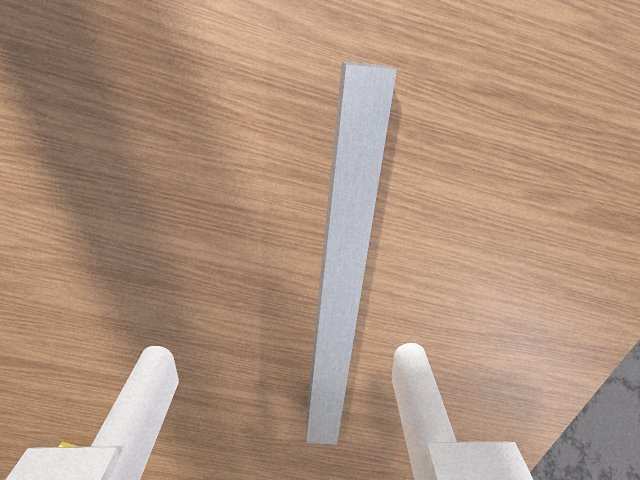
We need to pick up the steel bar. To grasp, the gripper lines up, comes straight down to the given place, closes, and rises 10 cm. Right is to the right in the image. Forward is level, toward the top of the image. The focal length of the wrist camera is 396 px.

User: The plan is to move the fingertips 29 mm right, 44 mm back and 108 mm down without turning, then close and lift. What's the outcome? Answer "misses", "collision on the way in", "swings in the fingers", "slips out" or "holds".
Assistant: holds

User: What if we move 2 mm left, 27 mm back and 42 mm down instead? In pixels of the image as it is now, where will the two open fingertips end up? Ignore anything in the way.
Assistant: [213, 341] and [365, 339]

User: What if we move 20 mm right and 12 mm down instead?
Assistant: [248, 338] and [445, 336]

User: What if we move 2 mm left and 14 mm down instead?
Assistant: [184, 336] and [379, 334]
